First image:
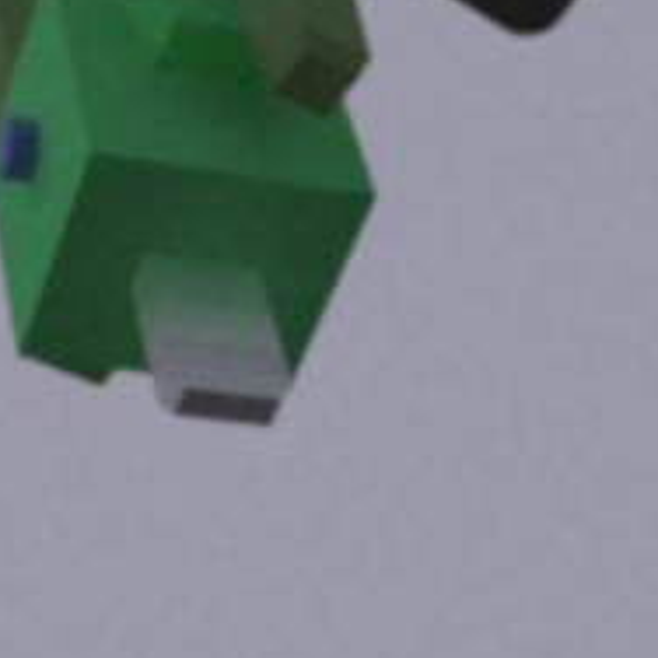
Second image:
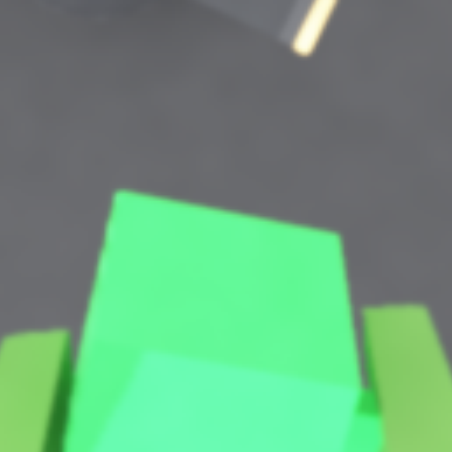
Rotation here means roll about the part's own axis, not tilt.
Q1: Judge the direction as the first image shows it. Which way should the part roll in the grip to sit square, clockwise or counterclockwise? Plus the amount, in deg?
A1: clockwise, 17.1°
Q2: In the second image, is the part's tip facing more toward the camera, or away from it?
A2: away
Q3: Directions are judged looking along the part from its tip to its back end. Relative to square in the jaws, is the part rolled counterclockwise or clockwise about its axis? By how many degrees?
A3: counterclockwise, 17.1°
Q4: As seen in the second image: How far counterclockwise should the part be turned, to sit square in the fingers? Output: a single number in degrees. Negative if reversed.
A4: 17.1
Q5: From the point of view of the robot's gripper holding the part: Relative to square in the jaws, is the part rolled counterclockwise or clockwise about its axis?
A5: clockwise
